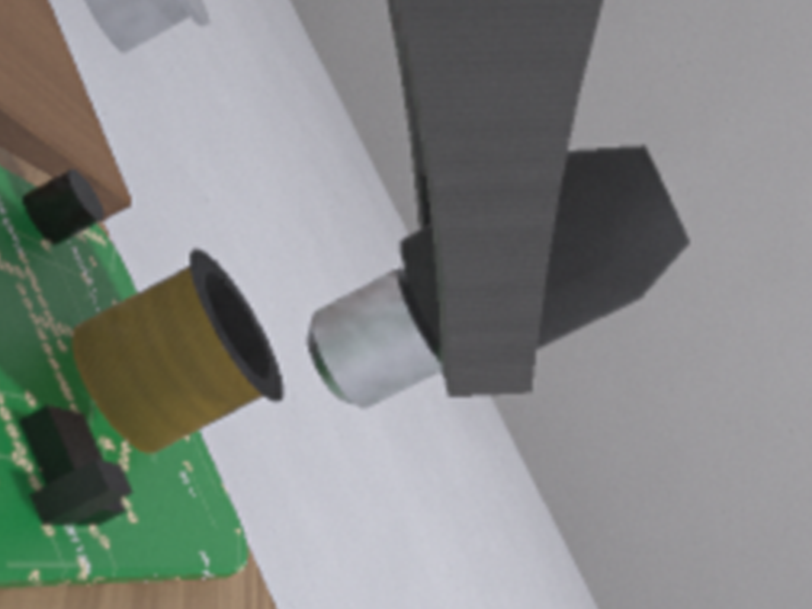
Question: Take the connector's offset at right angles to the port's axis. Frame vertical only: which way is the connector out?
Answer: Toward the bottom

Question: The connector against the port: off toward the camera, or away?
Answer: away

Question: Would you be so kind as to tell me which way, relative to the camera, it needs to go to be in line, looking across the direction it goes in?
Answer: Toward the camera

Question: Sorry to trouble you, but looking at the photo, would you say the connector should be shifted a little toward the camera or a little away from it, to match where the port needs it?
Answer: toward

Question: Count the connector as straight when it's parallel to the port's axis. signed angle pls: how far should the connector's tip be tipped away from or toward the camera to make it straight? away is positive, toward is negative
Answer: -5.1°

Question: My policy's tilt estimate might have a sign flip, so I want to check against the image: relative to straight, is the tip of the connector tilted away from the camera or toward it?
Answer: The tip is tilted away from the camera.
